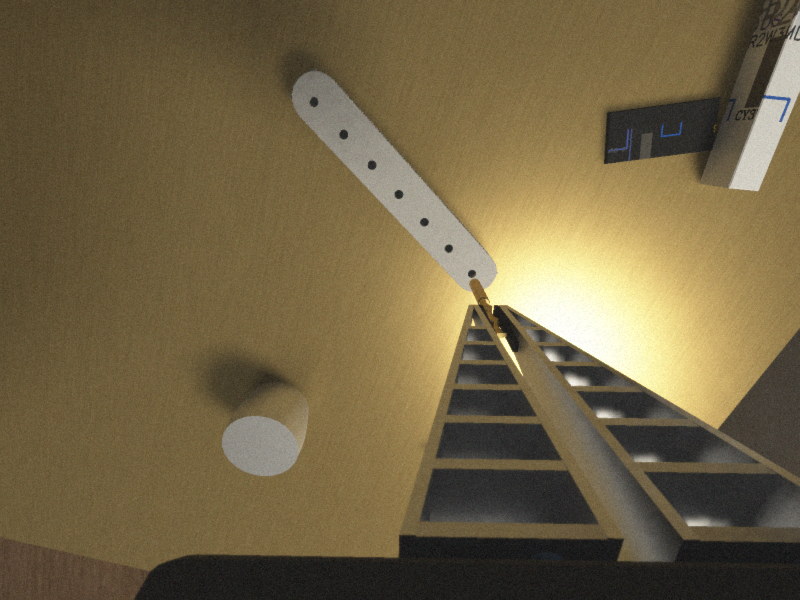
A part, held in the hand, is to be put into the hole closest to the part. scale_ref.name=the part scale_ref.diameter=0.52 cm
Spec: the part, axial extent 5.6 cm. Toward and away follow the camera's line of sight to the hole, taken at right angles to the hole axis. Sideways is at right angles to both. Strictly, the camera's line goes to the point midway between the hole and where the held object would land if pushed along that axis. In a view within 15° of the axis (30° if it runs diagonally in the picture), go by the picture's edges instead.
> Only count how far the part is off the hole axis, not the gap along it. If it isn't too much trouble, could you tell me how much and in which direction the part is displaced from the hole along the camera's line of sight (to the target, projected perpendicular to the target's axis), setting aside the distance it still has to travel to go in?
1.2 mm toward the camera

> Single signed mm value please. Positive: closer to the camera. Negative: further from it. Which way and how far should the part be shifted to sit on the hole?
-1.2

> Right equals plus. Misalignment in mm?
5.0 mm

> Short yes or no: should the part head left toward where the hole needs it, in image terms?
Yes
